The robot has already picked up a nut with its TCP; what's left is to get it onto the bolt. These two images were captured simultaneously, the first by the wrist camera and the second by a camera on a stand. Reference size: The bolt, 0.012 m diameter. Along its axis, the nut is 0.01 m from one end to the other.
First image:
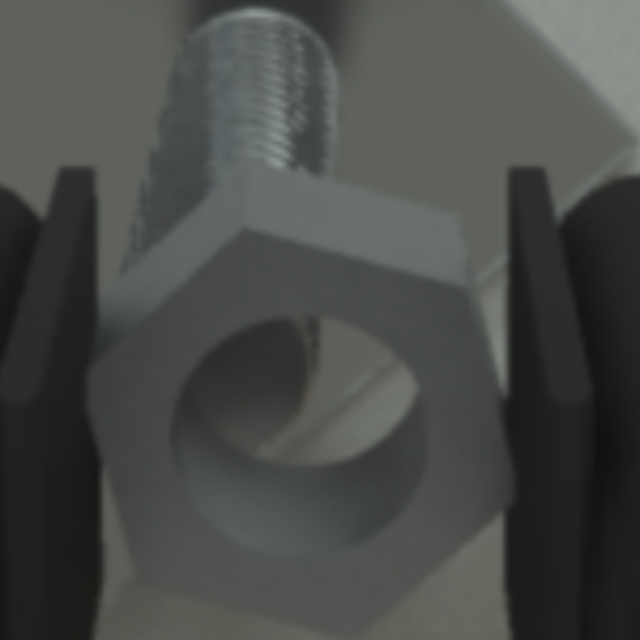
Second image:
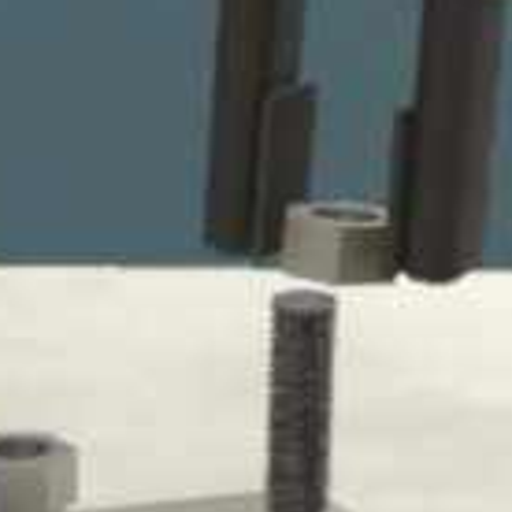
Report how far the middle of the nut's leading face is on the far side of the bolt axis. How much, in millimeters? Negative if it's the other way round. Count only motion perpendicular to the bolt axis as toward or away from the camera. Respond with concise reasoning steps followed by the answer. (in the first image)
The first image: leading end at (303, 353), bolt at (206, 367)
The second image: leading end at (340, 273), bolt at (304, 297)
Let g be the gap along the axis, d the offset away from the first image's camera, and s the offset to the right in the first image
s ≈ 4.9 mm
In the first image it looks -1.5 mm out along the axis: 0.44 g + 0.9 d - 0.03 s = -1.5
In the second image it looks 4.2 mm out along the axis: 0.97 g - 0.22 d - 0.11 s = 4.2
Solving: g = 4.1 mm, d = -3.5 mm
Final answer: -3.5
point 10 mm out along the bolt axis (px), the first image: (191, 455)
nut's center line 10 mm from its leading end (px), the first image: (300, 436)
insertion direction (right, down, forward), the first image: [0.03, -0.24, 0.97]
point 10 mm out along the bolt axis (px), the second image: (306, 239)
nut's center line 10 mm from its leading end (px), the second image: (345, 215)
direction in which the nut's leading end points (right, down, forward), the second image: [-0.08, 0.98, 0.16]
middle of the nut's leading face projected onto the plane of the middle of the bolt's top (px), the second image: (340, 297)
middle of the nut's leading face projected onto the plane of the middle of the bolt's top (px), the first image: (306, 320)
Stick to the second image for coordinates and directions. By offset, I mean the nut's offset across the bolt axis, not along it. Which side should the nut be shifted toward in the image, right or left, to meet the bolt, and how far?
Left, 6.0 mm
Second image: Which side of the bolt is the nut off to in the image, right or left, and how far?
Right, 6.0 mm
